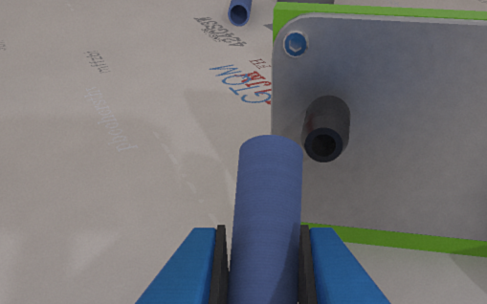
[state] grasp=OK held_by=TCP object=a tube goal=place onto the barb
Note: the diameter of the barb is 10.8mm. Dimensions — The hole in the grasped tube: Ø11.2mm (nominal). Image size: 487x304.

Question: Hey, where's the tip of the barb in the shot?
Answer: [323, 145]
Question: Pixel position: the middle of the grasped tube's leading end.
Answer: [271, 152]
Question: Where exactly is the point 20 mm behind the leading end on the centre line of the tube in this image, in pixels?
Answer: [266, 237]
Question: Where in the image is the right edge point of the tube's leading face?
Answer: [302, 155]
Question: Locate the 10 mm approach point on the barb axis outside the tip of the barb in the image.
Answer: [319, 169]
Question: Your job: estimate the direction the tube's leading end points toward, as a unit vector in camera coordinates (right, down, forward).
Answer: [0.06, -0.95, 0.31]
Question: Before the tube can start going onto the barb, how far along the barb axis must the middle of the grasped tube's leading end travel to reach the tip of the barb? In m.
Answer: 0.0033 m
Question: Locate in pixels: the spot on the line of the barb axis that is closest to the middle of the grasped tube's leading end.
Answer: [322, 153]
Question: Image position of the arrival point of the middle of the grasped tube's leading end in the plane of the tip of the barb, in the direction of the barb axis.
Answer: [273, 145]
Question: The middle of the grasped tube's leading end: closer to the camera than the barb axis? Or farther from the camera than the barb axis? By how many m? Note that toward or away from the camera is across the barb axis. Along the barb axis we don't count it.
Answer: 0.0027 m farther
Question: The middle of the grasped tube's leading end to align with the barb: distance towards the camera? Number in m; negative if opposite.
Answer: 0.0027
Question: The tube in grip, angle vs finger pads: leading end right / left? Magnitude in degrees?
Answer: 3° right
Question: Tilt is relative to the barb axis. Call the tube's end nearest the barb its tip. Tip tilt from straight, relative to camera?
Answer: 27° toward the camera.
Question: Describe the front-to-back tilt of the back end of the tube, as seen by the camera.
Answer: Leaning away from the camera
